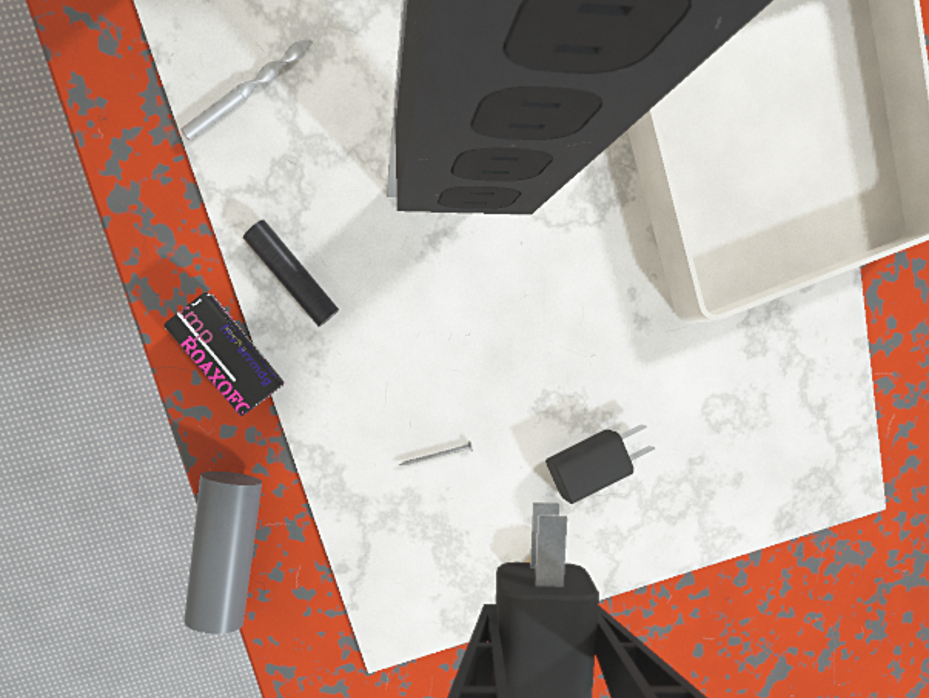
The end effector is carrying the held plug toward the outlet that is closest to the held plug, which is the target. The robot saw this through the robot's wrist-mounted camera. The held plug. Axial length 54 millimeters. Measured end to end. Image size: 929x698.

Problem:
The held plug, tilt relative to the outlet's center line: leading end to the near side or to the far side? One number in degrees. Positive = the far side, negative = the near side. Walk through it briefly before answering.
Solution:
If it were straight, the held plug would be seen about 103° from end-on
It's seen about 103° from end-on
Its back end leans 103 - 103 = 0°
Answer: 0
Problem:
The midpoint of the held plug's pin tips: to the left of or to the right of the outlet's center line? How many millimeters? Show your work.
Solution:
Leading end at (549, 508), outlet at (533, 116)
Gap along the axis ≈ 82.1 mm
Pushed straight in, it lands at (561, 110)
Its miss has a component of 27.5 px right
Scale that way ≈ 4.96 px/mm
Offset = 27.5 / 4.96 = 5.5 mm
Answer: Right, 5.5 mm
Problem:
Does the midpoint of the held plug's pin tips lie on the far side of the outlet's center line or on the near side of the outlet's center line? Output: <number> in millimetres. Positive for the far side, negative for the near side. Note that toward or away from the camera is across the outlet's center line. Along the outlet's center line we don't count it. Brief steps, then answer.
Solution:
Leading end at (549, 508), outlet at (533, 116)
Gap along the axis ≈ 82.1 mm
Pushed straight in, it lands at (561, 110)
Its miss has a component of 4.7 px to the near side
Scale that way ≈ 1.75 px/mm
Offset = 4.7 / 1.75 = 2.7 mm
Answer: -2.7
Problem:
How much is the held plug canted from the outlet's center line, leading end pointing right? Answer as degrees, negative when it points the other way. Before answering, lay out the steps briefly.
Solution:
Leading end at (549, 508)
30 mm back along its center line: (542, 630)
If it were straight, that would be at (545, 630)
The difference has a component of 2.8 px left
At about 4.2 px/mm, that's 2.8 / 4.2 = 0.7 mm
Its back end leans asin(0.7 / 30) = 1° that way, so its leading end points right
Answer: +1
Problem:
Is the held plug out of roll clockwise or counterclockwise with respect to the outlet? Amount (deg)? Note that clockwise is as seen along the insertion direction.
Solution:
Counterclockwise, 8°
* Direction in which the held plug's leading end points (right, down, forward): [0.02, -0.97, -0.23]
